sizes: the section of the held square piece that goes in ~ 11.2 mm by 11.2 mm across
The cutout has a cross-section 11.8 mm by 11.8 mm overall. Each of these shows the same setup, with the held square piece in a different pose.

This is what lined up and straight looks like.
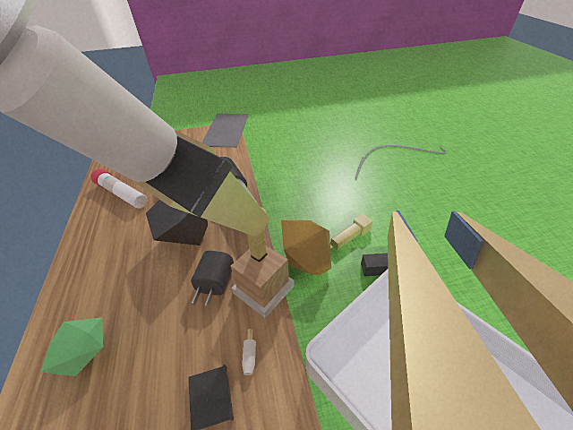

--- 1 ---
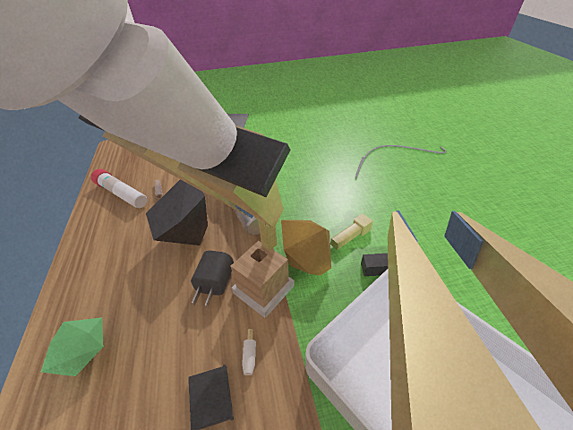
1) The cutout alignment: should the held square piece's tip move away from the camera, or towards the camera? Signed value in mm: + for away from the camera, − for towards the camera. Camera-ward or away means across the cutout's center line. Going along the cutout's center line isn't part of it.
-10
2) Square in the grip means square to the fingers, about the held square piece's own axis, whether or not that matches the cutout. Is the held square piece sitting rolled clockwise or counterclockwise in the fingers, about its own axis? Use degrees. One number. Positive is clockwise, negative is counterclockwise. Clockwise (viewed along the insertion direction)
14
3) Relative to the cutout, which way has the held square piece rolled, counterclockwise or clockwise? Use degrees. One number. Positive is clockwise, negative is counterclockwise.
7
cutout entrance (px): (258, 254)
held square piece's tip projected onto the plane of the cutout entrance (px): (269, 245)
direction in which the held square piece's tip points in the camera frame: [0.04, 0.71, 0.70]

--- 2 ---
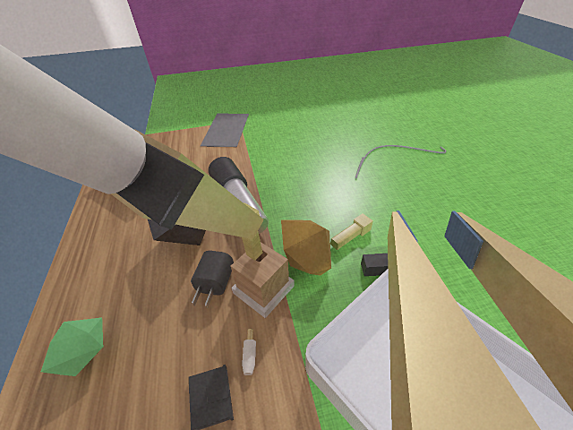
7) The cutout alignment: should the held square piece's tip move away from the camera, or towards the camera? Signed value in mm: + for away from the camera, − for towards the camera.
2
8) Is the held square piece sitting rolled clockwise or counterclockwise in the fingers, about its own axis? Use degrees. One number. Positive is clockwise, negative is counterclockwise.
0
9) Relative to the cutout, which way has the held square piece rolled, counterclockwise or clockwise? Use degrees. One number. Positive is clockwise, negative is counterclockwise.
0
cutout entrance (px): (258, 254)
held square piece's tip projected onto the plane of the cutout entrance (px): (255, 257)
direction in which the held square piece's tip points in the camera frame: [0.07, 0.69, 0.72]

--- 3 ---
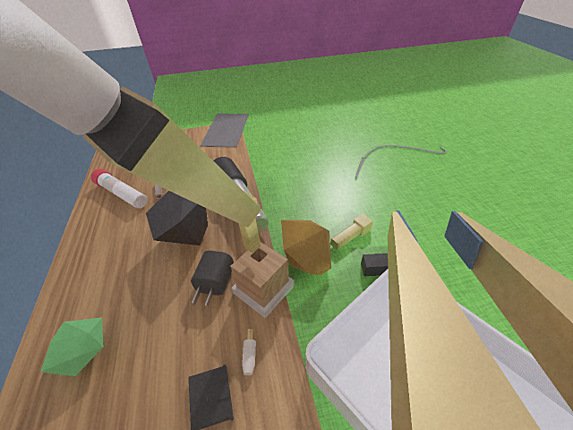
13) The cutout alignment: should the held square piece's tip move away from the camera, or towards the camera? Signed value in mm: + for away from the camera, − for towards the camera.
1
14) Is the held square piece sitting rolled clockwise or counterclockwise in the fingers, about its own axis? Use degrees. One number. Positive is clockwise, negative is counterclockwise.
0
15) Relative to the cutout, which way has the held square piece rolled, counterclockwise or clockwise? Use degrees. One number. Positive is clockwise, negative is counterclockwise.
7
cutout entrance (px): (258, 254)
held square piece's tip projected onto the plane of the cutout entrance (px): (254, 256)
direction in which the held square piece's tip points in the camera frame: [0.07, 0.74, 0.67]

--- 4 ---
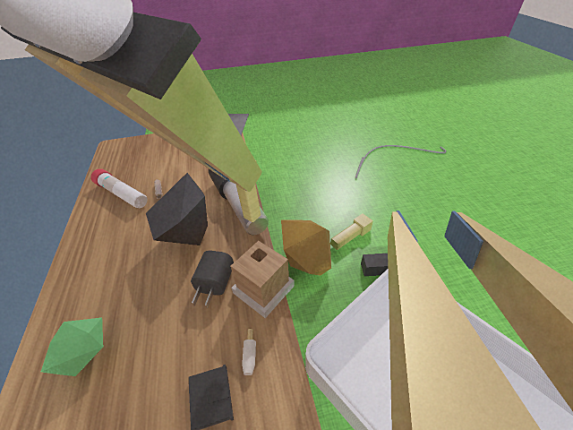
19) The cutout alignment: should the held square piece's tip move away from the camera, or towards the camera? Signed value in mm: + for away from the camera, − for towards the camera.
-8
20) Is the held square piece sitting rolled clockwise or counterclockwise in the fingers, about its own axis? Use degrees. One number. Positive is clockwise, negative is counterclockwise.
0
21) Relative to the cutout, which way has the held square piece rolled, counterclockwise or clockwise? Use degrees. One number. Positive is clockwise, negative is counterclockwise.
0
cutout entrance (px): (258, 254)
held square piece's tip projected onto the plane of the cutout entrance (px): (257, 247)
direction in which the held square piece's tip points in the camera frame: [0.08, 0.72, 0.69]

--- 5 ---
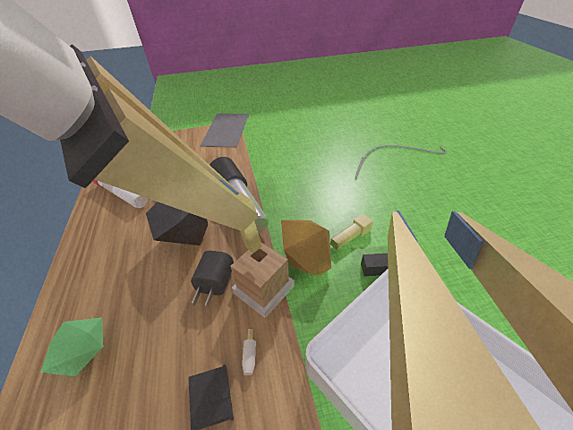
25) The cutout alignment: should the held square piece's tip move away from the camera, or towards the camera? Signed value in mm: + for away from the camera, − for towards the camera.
3
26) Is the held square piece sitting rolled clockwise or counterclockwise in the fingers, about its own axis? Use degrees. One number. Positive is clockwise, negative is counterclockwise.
-8
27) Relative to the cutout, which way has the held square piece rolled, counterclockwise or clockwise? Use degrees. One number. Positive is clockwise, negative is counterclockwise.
10
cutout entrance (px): (258, 254)
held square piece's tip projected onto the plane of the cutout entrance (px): (255, 257)
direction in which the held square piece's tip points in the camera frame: [0.13, 0.69, 0.71]

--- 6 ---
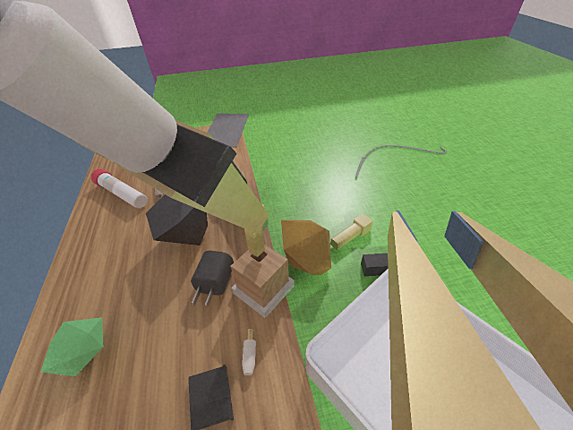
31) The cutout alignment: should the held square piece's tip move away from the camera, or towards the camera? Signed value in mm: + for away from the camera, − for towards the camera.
1
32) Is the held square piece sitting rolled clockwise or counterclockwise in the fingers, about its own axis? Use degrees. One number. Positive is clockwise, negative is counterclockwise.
0
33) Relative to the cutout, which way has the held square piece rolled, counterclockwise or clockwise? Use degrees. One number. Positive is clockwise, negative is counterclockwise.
-2
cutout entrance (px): (258, 254)
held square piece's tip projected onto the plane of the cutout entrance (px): (257, 256)
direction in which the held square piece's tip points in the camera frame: [0.03, 0.71, 0.71]
